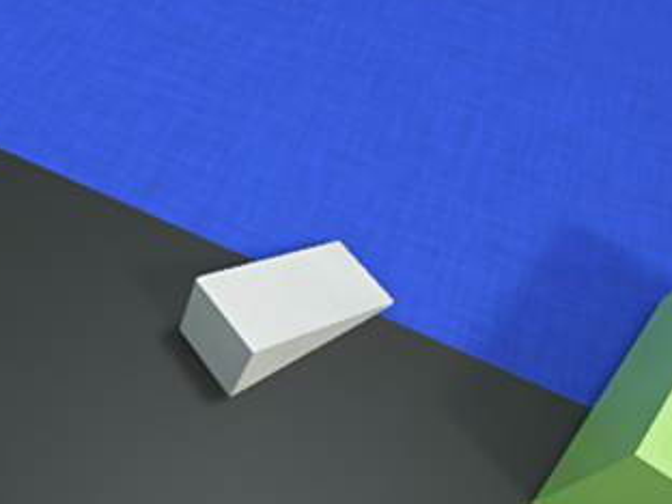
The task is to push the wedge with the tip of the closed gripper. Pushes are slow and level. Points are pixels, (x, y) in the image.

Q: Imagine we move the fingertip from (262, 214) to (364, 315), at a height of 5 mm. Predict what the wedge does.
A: It slides, and turns clockwise by about 45° (seen from above).
